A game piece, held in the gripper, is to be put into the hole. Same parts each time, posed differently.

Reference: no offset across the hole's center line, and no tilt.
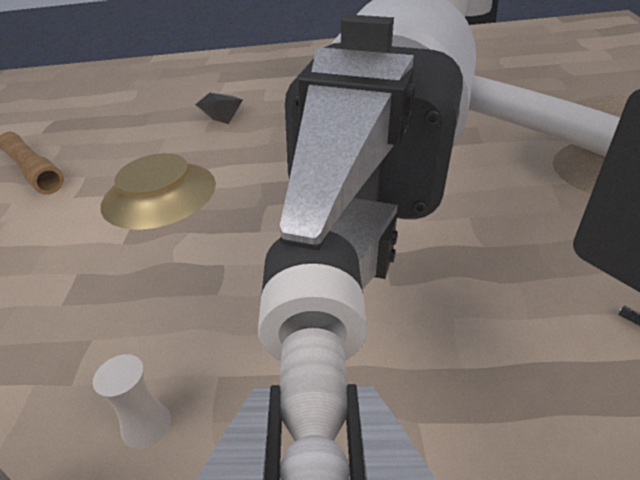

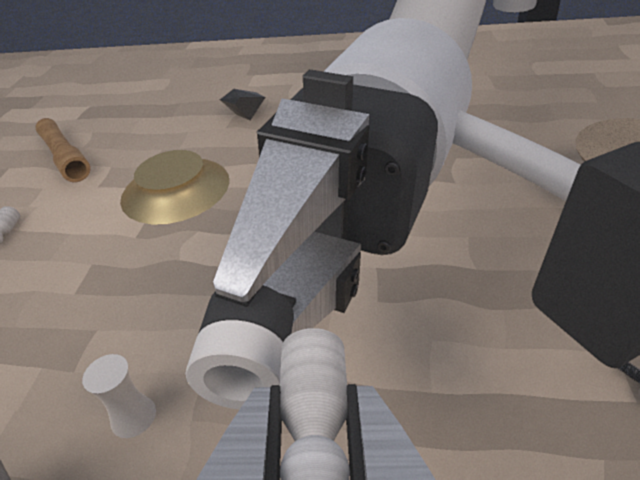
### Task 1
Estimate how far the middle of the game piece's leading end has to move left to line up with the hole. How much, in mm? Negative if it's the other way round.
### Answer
16
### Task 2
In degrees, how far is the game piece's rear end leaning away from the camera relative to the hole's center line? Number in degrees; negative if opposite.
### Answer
-3.9
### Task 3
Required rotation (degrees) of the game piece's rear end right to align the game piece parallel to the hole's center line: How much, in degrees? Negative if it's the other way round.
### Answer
-5.7

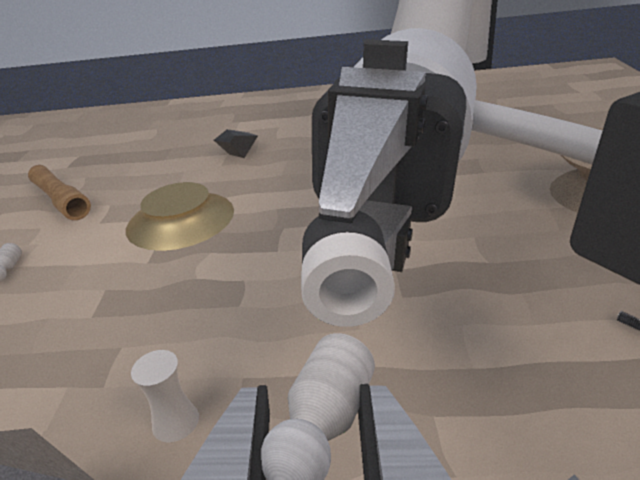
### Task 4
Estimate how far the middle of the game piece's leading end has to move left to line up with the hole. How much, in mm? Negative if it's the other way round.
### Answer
-2
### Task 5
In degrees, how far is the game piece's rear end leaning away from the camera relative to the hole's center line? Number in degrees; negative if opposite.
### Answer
-8.3
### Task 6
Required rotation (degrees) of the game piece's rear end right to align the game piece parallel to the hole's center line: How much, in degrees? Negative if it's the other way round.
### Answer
21.0

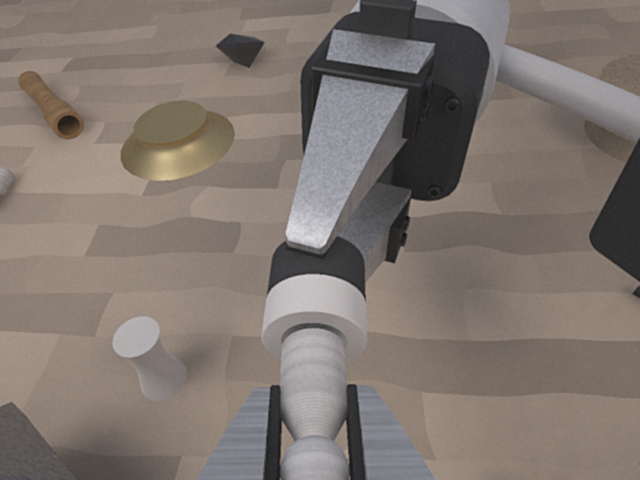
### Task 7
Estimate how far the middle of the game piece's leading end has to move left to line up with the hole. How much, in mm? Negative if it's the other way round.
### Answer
0
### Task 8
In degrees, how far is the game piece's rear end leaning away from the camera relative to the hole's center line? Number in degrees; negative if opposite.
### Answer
-8.0
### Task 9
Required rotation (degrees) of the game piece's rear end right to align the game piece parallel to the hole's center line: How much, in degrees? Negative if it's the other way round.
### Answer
-3.0

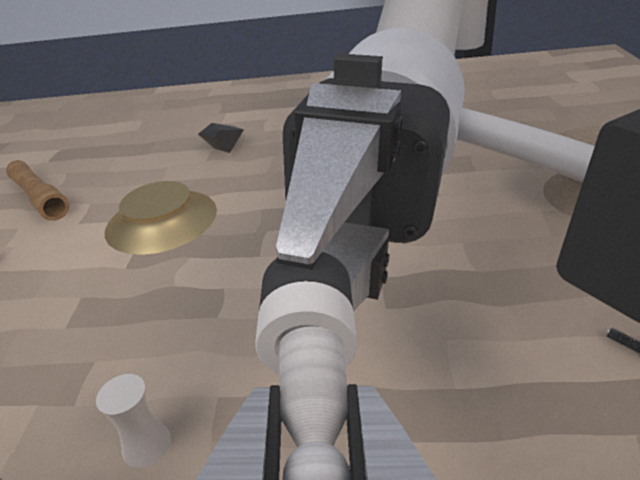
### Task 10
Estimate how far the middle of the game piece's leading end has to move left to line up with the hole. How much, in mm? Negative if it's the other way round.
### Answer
1
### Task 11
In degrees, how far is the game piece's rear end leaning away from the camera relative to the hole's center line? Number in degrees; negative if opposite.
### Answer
11.5
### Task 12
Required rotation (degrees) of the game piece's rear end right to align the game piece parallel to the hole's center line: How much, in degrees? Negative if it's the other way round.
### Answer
-1.5

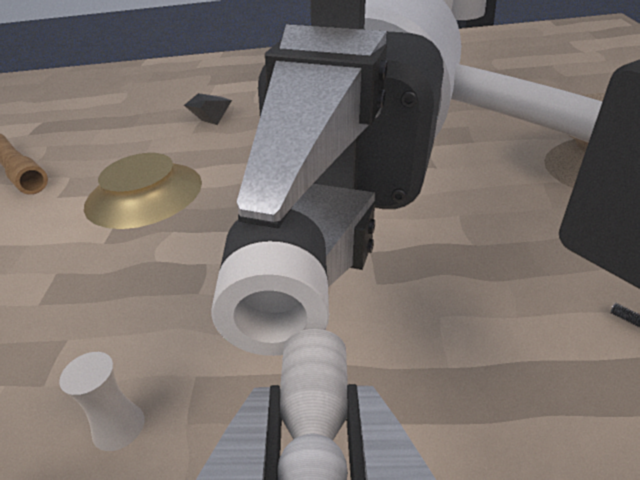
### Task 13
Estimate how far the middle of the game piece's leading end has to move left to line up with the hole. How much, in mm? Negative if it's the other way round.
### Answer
9
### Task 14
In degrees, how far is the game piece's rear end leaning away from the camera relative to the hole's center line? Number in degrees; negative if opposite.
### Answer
-0.3
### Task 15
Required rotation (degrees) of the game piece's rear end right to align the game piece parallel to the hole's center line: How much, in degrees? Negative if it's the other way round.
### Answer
1.6

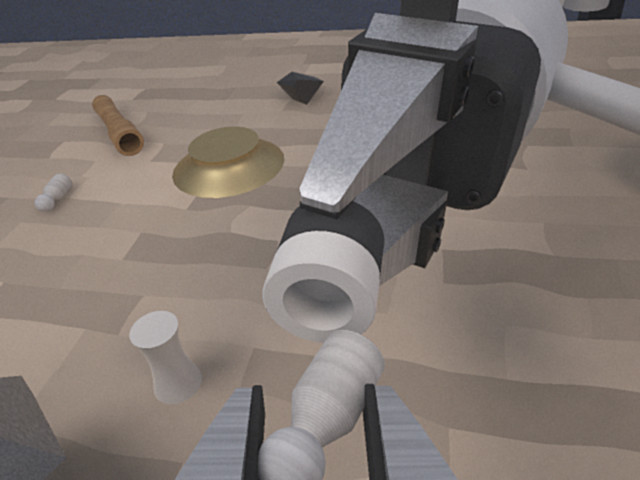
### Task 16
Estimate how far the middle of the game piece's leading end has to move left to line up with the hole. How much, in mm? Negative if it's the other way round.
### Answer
10
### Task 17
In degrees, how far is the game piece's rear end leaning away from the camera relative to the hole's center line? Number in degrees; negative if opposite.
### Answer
3.1
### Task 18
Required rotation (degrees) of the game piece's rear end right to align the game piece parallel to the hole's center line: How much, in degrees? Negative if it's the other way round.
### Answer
17.4

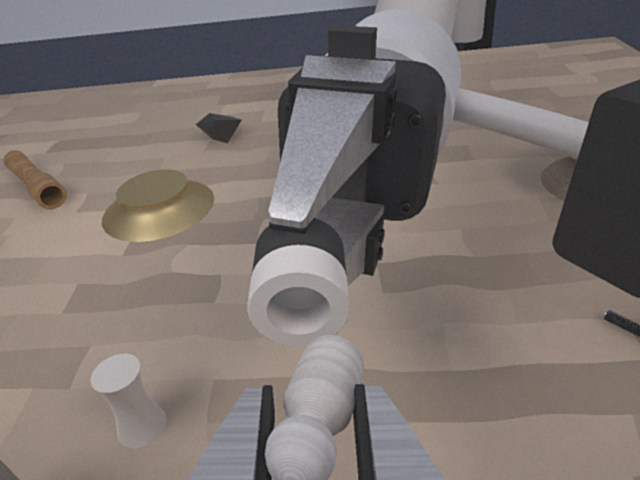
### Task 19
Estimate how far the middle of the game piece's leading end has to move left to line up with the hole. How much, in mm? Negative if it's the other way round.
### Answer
8
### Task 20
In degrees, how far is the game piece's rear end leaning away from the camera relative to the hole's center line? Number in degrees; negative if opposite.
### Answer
-13.7
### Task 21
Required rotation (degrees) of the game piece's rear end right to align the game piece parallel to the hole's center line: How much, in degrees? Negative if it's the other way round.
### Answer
14.1
